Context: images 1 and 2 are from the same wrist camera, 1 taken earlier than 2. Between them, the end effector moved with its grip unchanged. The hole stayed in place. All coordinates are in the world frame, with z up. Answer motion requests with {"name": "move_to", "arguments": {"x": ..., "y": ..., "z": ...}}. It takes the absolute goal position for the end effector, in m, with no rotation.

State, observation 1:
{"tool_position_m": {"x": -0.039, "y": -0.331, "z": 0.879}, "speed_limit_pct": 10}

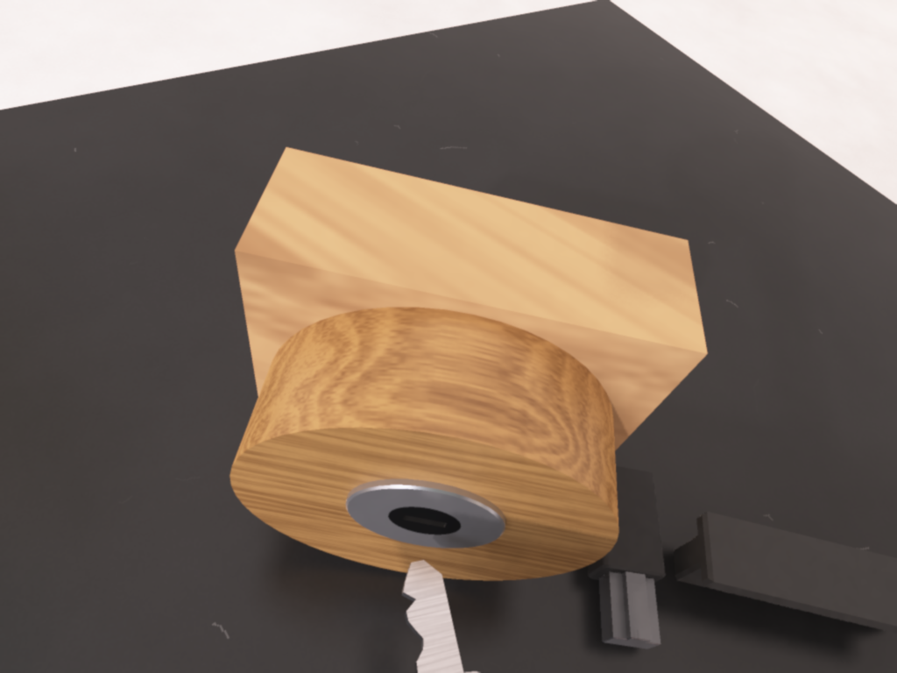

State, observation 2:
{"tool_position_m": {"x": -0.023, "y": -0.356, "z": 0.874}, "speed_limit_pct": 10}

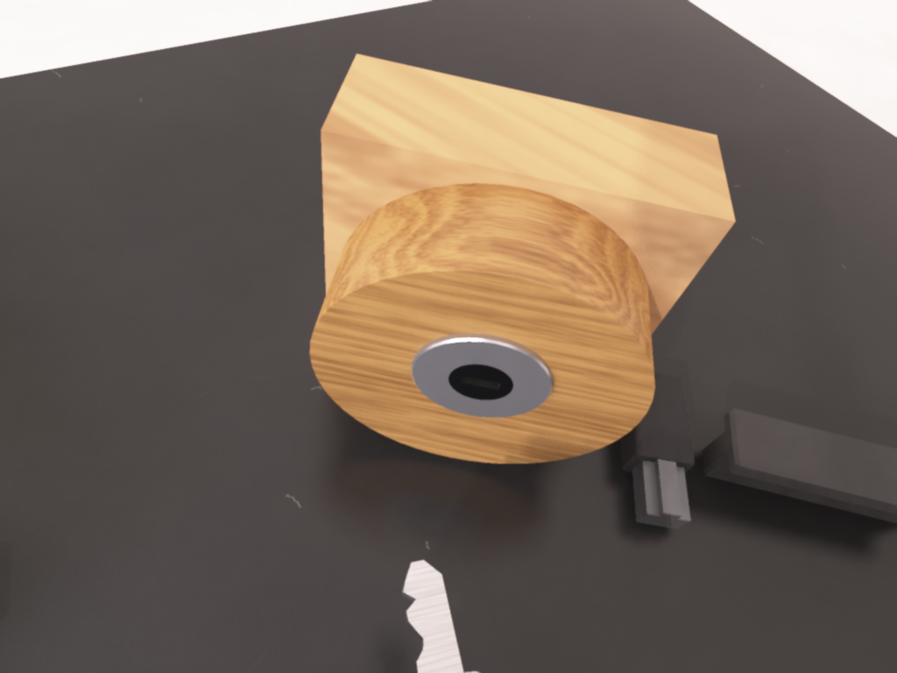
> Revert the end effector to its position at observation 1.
{"name": "move_to", "arguments": {"x": -0.039, "y": -0.331, "z": 0.879}}

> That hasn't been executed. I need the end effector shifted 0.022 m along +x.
{"name": "move_to", "arguments": {"x": -0.001, "y": -0.356, "z": 0.874}}
